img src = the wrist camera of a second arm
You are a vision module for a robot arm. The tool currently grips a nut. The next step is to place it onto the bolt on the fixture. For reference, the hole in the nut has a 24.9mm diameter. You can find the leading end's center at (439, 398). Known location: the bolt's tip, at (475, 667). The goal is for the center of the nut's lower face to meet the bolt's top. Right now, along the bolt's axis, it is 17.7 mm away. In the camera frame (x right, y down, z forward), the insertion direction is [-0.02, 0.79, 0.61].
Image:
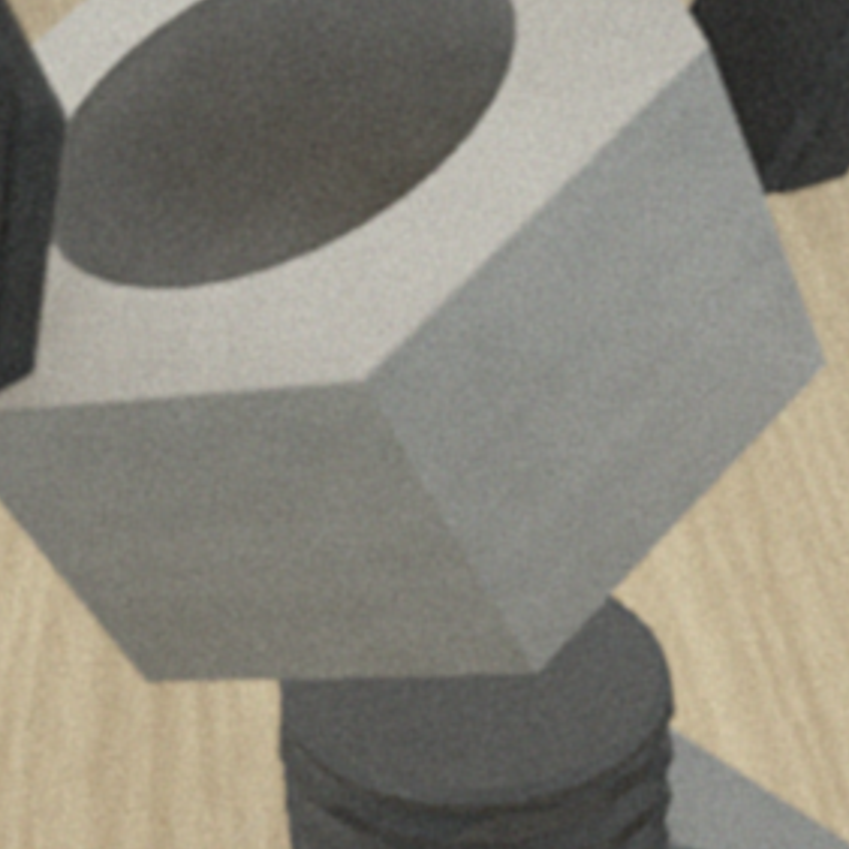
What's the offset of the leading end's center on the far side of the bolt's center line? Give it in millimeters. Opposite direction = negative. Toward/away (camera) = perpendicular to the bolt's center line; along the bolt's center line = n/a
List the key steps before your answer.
Leading end at (439, 398), bolt at (475, 667)
Gap along the axis ≈ 17.7 mm
Pushed straight on, it lands at (450, 656)
Its miss has a component of 11.7 px away from the camera
Scale that way ≈ 10.36 px/mm
Offset = 11.7 / 10.36 = 1.1 mm
Answer: 1.1
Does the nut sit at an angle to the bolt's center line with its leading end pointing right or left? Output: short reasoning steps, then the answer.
Leading end at (439, 398)
20 mm back along its center line: (277, 110)
If it were straight, that would be at (425, 45)
The difference has a component of 149.0 px left
At about 20.8 px/mm, that's 149.0 / 20.8 = 7.2 mm
Its back end leans asin(7.2 / 20) = 21° that way, so its leading end points right
Answer: right
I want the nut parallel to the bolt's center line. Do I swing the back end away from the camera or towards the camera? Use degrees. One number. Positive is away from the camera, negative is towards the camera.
11
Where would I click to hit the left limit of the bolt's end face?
(289, 674)
